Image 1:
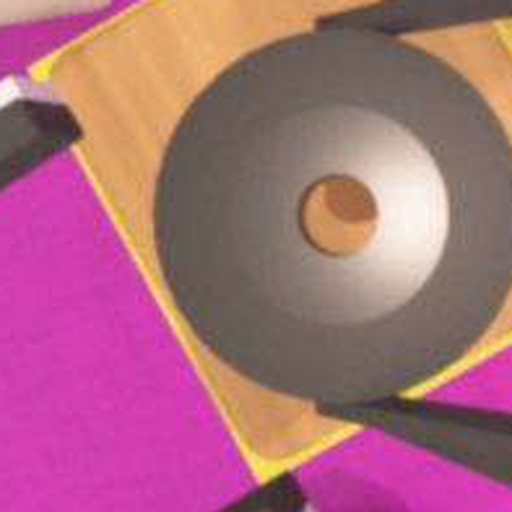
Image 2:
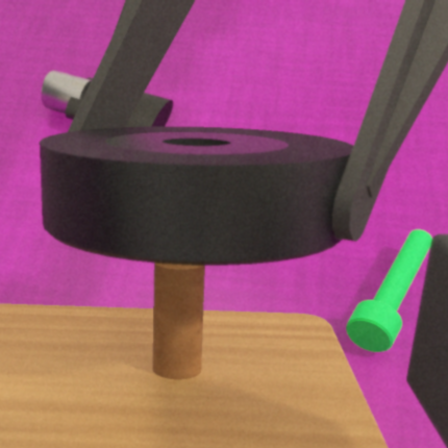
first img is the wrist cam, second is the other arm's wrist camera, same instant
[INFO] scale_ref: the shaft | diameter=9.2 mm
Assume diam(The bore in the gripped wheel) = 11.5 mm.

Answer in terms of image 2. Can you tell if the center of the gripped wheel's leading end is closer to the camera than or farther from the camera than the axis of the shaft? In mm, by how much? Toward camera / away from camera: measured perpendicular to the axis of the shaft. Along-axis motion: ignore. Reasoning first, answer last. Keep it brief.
Leading end at (193, 225), shaft at (179, 262)
Gap along the axis ≈ 7.2 mm
Pushed straight on, it lands at (192, 266)
Its miss has a component of 3.8 px closer to the camera
Scale that way ≈ 1.54 px/mm
Offset = 3.8 / 1.54 = 2.5 mm
Final answer: Closer, 2.5 mm

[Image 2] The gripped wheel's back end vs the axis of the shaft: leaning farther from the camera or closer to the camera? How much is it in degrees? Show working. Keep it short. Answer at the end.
Leading end at (193, 225)
10 mm back along its center line: (195, 167)
If it were straight, that would be at (195, 167)
The difference has a component of 0.0 px closer to the camera
At about 0.89 px/mm, that's 0.0 / 0.89 = 0.0 mm
Its back end leans asin(0.0 / 10) = 0° that way
Final answer: 0 degrees
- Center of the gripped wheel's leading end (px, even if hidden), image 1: (343, 215)
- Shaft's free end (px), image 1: (352, 194)
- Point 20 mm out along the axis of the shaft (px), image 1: (345, 191)
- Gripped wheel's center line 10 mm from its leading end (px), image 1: (339, 215)
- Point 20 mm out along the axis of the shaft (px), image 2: (182, 148)
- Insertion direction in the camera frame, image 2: [-0.01, 0.94, 0.33]
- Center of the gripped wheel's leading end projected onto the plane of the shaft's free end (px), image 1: (346, 215)
